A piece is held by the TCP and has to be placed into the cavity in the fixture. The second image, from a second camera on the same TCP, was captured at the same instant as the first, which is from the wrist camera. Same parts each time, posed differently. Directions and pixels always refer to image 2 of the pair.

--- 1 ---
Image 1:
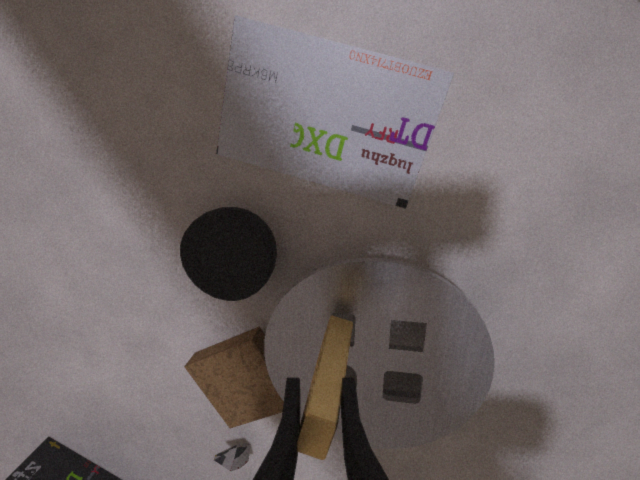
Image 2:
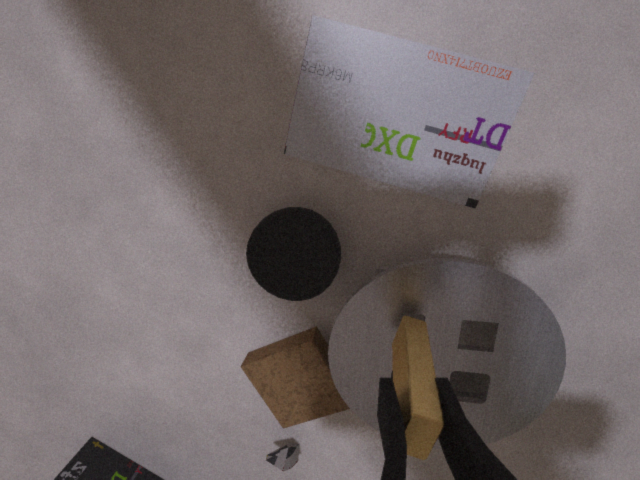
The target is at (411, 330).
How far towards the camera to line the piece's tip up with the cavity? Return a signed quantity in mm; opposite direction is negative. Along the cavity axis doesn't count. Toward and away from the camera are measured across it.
-3.0
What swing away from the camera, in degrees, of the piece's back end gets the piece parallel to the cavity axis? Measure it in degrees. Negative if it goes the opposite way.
0
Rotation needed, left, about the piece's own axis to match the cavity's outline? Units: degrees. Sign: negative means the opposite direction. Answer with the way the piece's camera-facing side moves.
14
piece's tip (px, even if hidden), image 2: (408, 333)
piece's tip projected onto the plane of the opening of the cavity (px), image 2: (407, 324)

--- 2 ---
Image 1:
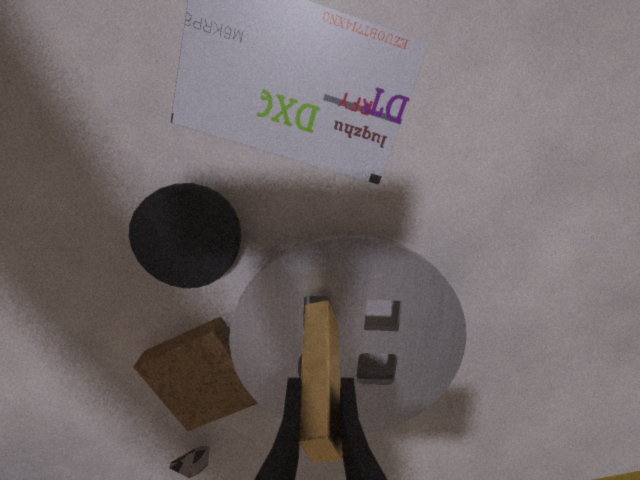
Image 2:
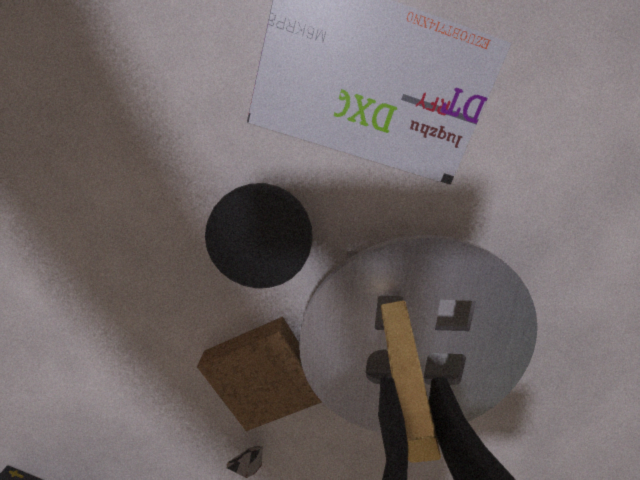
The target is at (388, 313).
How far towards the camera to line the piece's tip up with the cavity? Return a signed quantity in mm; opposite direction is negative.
-0.2
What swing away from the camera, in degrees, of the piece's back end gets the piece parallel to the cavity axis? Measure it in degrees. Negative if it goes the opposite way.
-15
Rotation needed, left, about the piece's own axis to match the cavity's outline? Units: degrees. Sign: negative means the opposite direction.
-19
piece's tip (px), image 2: (395, 314)
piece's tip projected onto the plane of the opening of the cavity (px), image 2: (394, 311)

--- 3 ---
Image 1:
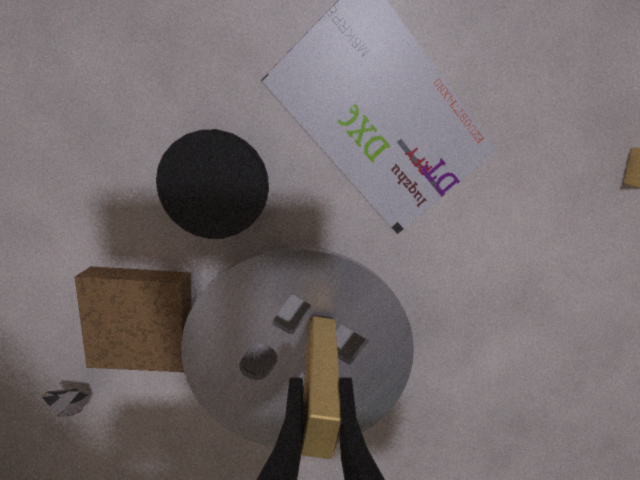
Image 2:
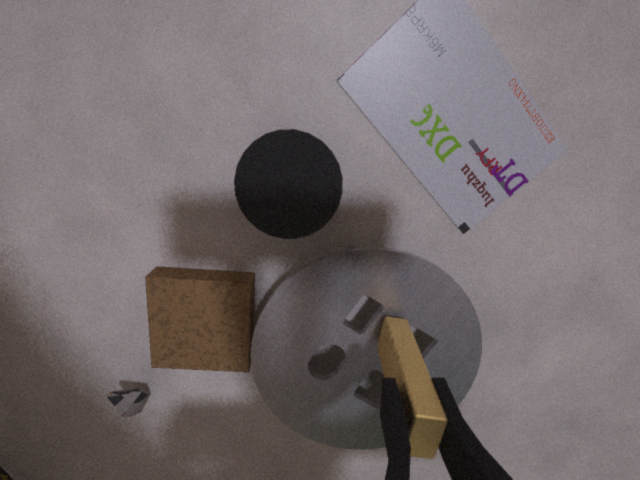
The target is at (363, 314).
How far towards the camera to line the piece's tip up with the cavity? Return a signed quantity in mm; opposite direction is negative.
10.8
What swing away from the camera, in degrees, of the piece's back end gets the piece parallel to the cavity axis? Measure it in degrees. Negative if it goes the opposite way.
-2
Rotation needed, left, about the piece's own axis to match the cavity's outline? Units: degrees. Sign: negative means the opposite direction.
-24
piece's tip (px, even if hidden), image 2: (392, 333)
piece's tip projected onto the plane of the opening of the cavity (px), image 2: (390, 329)

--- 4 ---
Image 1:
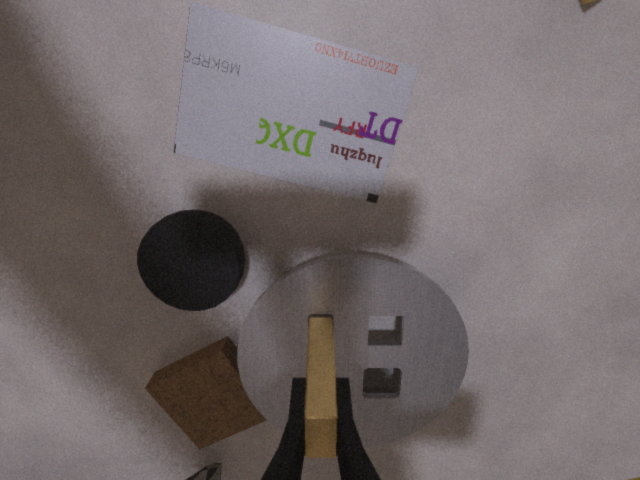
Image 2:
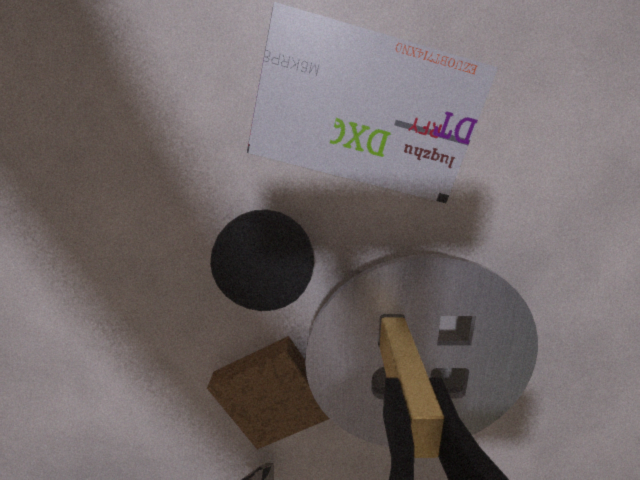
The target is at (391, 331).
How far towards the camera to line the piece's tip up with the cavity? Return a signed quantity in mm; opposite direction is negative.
0.0
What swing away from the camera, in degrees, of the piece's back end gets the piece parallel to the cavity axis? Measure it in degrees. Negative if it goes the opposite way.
0
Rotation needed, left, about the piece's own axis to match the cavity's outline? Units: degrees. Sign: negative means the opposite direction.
0
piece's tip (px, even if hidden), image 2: (392, 333)
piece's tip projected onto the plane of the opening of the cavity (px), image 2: (391, 331)
